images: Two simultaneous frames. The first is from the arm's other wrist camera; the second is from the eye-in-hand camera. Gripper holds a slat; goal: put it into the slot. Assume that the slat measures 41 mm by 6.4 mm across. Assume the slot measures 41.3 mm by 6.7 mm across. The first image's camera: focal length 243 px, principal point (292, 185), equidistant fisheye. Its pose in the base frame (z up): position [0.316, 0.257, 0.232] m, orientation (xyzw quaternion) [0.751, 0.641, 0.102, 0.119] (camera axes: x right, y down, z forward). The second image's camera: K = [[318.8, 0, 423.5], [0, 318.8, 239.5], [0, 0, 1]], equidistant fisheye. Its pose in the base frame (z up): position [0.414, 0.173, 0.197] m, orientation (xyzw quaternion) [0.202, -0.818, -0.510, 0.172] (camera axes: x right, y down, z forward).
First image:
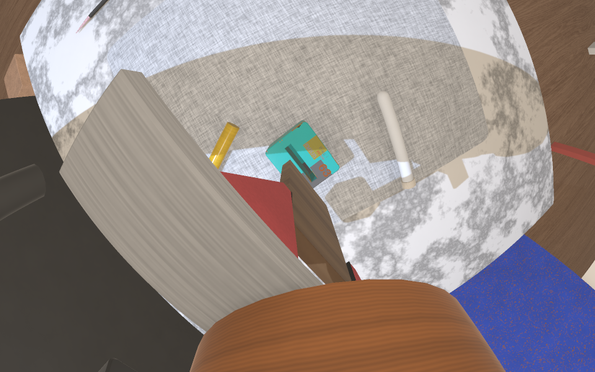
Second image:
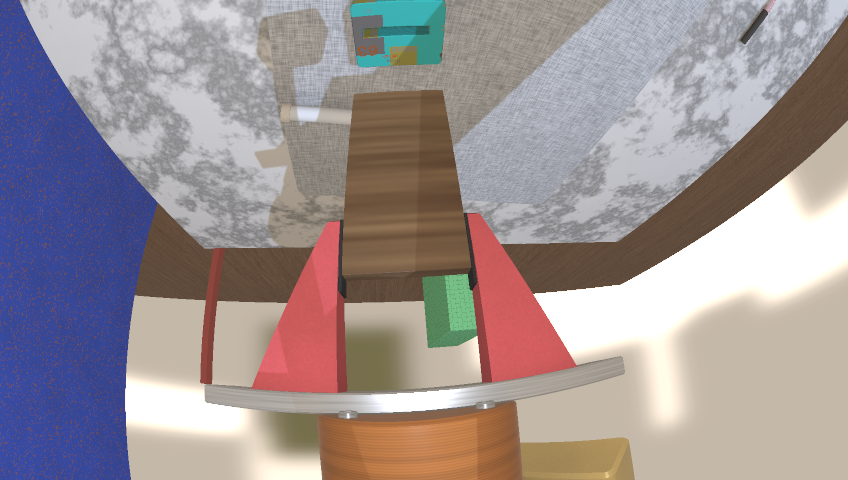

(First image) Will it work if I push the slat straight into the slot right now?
Yes. It's lined up and straight, so push it straight in.

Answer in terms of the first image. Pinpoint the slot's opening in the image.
(301, 163)

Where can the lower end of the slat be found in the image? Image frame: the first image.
(305, 186)

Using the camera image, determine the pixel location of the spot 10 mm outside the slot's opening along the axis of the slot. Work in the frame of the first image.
(301, 166)

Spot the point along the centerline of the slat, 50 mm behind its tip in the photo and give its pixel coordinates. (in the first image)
(310, 218)

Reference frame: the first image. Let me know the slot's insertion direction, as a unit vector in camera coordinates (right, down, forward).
[0.00, -0.31, 0.95]

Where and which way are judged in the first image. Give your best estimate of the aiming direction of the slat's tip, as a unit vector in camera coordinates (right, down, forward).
[0.00, -0.31, 0.95]

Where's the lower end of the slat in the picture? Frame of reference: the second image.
(398, 96)

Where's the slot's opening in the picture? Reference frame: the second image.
(396, 31)

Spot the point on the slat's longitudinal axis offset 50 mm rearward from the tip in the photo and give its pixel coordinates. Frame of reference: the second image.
(401, 181)

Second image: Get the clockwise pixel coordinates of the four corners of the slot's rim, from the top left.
(362, 28), (430, 26), (429, 35), (363, 37)

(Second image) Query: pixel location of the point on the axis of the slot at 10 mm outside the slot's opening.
(396, 38)

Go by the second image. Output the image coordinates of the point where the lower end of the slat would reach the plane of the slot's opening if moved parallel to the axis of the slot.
(396, 31)

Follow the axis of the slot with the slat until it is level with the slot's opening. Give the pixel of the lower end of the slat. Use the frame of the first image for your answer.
(301, 163)
